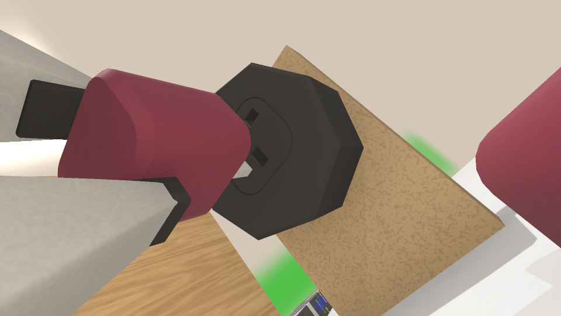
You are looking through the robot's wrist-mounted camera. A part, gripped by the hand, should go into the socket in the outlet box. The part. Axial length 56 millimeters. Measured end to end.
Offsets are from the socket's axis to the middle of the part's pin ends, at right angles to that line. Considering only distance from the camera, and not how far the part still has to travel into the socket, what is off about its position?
It is too close to the camera

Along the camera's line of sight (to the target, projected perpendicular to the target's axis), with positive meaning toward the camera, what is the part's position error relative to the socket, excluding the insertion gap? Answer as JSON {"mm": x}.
{"mm": 4.2}

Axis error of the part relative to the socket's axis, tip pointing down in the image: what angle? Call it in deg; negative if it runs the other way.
-1

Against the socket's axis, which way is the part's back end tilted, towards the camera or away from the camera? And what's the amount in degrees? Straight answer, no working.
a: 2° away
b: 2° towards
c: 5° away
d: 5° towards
b

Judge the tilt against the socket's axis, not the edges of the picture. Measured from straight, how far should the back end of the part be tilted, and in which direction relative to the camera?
2°, away from the camera

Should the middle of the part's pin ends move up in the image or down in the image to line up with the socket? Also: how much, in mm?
3.8 mm up

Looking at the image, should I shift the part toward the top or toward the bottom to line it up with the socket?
Shift it toward the top of the image.
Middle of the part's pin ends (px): (234, 154)
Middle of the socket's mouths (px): (250, 146)
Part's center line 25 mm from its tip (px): (188, 156)
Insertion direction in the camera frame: [0.54, -0.02, 0.84]
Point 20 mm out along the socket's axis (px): (221, 145)
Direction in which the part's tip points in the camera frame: [0.51, -0.03, 0.86]
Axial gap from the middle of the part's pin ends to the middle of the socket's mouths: 16.2 mm
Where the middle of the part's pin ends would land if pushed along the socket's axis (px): (257, 154)
